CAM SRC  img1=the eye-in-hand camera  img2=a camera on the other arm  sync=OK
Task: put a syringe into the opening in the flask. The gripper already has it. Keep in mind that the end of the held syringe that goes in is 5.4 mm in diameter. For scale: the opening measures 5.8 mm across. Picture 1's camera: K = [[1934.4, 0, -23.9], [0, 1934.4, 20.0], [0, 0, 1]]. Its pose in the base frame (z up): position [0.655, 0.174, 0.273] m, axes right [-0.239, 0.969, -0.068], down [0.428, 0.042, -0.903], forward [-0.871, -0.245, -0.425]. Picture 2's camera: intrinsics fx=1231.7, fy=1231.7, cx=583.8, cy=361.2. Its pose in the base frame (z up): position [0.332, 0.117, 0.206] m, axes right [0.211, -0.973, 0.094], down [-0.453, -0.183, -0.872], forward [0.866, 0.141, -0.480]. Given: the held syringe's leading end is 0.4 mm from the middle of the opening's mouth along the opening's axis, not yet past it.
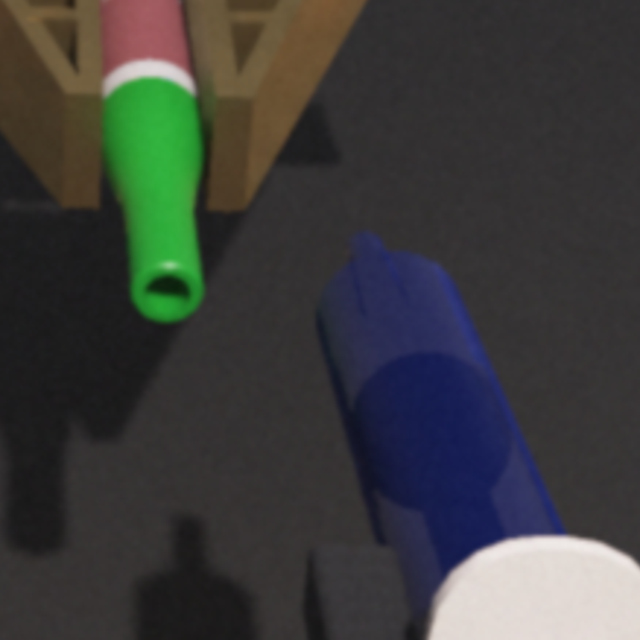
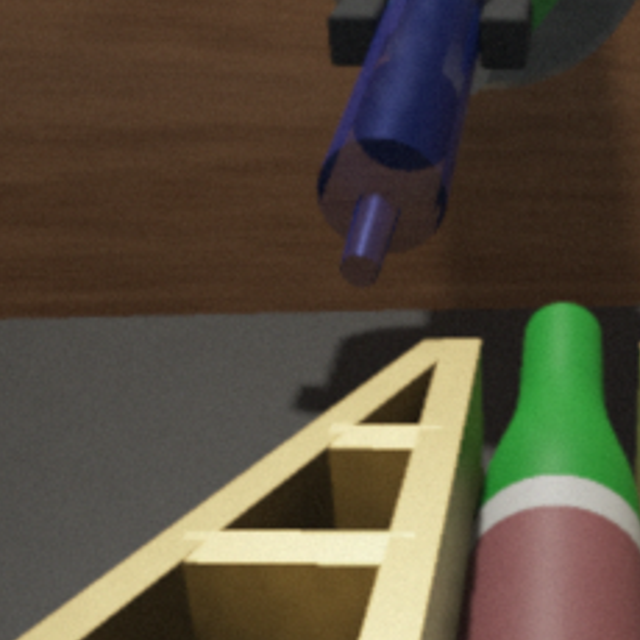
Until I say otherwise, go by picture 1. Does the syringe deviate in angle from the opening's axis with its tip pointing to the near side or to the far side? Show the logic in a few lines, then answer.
If it were straight, the syringe would be seen about 35° from end-on
It's seen about 27° from end-on
Its back end leans 35 - 27 = 8° to the near side, so its tip points to the far side
Answer: far side

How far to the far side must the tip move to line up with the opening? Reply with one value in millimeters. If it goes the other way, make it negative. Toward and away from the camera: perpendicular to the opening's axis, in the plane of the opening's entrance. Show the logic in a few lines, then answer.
Picture 1: tip at [364, 247], opening at [167, 294]
Picture 2: tip at [359, 271], opening at [563, 336]
Let g be the gap along the axis, d the offset away from picture 1's camera, and s the offset to the right in picture 1
s ≈ 24.3 mm
In picture 1 it looks -3.3 mm out along the axis: 0.58 g + 0.81 d - 0.07 s = -3.3
In picture 2 it looks 6.7 mm out along the axis: 0.44 g - 0.88 d + 0.19 s = 6.7
Solving: g = 0.3 mm, d = -2.2 mm
Answer: 2.2
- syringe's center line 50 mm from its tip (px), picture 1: [445, 473]
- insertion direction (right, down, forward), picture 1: [0.03, -0.46, 0.89]
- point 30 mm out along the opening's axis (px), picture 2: [566, 241]
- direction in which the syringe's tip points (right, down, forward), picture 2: [-0.01, 0.58, -0.82]
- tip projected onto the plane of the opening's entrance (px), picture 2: [358, 272]
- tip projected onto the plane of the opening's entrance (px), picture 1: [363, 246]

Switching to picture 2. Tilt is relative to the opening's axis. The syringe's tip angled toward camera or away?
away

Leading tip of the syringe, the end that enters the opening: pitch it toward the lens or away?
Toward the lens
